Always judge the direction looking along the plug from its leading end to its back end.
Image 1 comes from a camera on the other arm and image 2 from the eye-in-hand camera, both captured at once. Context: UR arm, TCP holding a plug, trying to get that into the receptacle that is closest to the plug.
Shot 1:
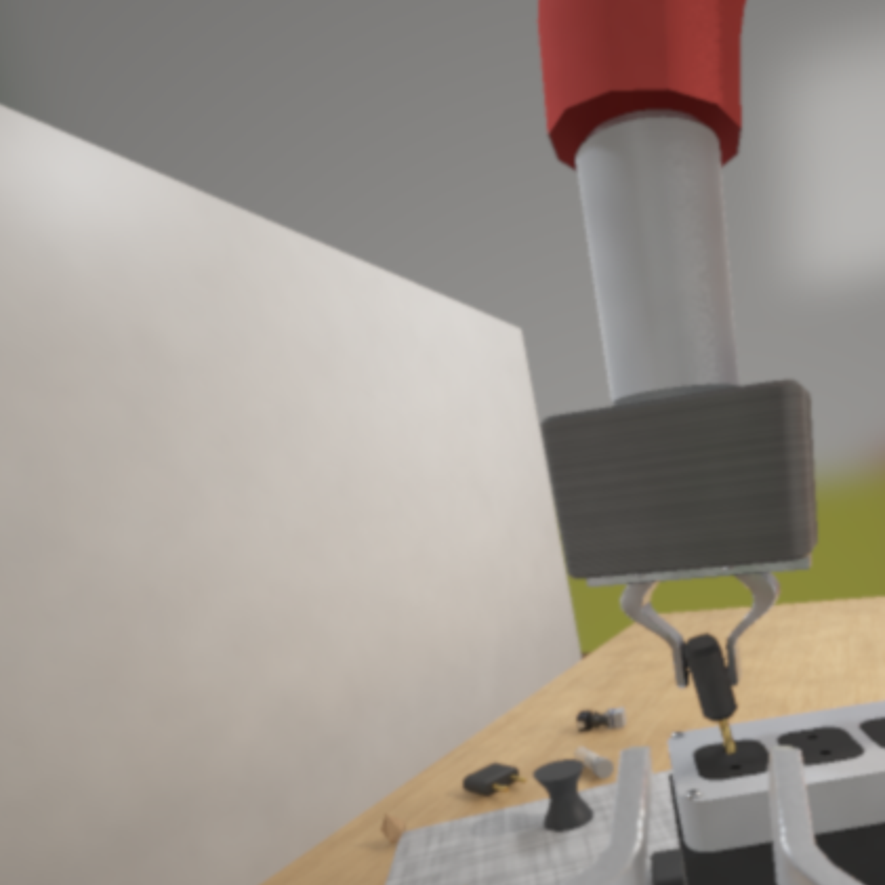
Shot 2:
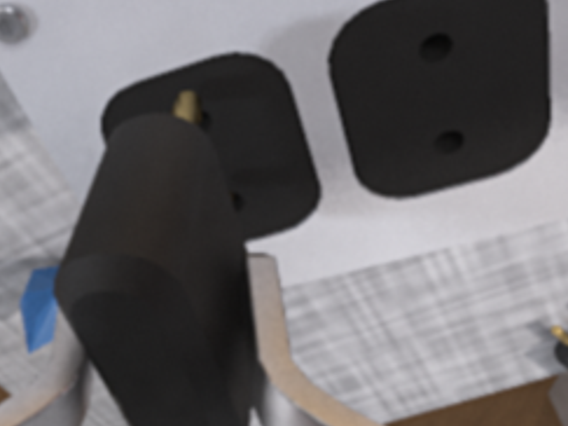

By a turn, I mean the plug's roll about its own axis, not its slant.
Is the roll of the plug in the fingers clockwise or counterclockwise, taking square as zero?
clockwise
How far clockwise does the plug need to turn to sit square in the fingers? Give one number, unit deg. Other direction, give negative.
-18
